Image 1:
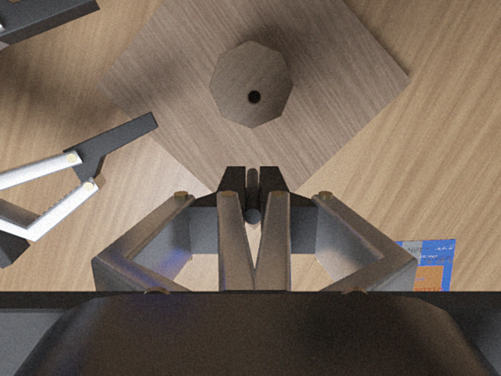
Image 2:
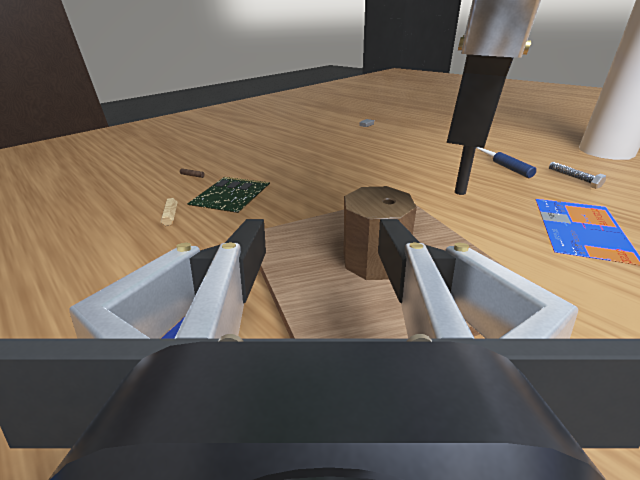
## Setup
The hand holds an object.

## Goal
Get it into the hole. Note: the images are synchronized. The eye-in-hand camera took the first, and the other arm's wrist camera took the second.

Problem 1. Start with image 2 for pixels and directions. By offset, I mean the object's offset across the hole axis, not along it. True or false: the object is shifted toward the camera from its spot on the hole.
True
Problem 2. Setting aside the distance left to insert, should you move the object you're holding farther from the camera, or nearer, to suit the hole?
Farther
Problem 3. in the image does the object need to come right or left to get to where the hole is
left
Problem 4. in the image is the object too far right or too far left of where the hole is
too far right
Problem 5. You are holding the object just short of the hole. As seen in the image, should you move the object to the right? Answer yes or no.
No
